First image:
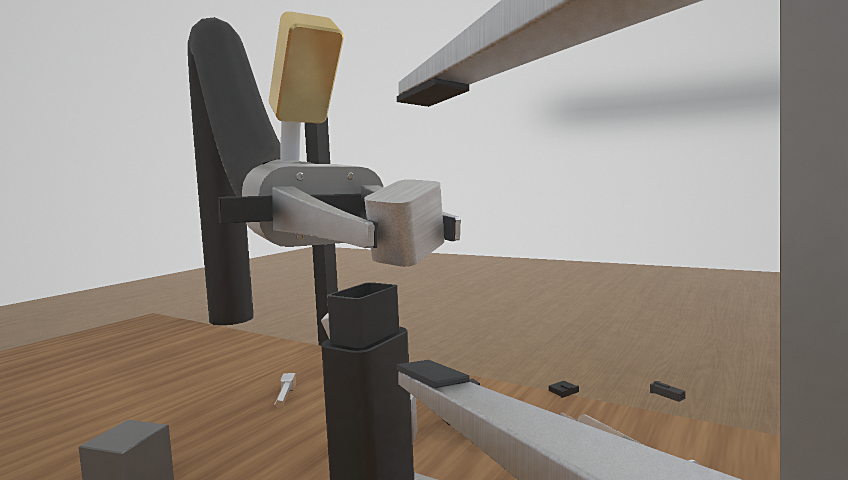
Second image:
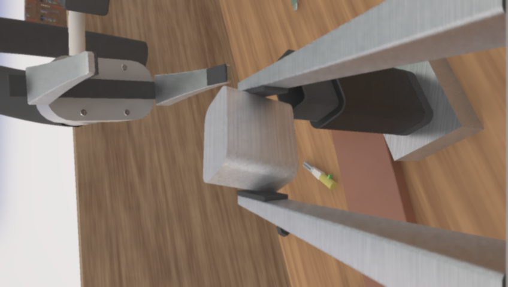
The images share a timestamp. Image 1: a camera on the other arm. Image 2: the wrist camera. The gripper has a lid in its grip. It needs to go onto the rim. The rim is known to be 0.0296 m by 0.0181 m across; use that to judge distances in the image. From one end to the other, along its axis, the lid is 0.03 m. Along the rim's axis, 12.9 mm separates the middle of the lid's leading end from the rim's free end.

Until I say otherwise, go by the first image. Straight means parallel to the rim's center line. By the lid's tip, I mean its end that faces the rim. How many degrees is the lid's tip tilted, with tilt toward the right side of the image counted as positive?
4°
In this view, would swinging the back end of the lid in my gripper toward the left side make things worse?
Yes
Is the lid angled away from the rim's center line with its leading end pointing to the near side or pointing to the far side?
far side
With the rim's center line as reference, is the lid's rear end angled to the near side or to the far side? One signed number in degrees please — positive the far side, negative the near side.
-14
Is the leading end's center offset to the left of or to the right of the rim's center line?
right
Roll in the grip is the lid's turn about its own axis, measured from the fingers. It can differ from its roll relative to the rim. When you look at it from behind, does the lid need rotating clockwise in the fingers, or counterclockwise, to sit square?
clockwise
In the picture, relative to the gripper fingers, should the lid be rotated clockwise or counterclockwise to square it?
It should be rotated clockwise.
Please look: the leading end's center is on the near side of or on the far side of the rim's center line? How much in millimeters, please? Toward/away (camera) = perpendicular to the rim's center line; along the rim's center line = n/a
24.6 mm to the far side
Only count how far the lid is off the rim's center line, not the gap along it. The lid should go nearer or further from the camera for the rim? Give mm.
Nearer, 24.6 mm.
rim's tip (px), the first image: (363, 290)
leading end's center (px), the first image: (409, 250)
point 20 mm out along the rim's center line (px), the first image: (360, 244)
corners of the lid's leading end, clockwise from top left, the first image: (367, 261), (407, 234), (448, 240), (411, 268)
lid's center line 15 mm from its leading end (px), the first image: (406, 220)
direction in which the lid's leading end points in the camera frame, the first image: [0.08, 0.93, 0.35]
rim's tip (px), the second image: (287, 83)
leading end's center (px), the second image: (280, 148)
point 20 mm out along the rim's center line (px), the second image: (252, 78)
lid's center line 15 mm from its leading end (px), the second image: (248, 141)
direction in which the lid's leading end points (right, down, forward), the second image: [0.89, 0.20, 0.41]
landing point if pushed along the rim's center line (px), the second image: (302, 149)
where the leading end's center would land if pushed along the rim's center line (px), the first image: (410, 276)
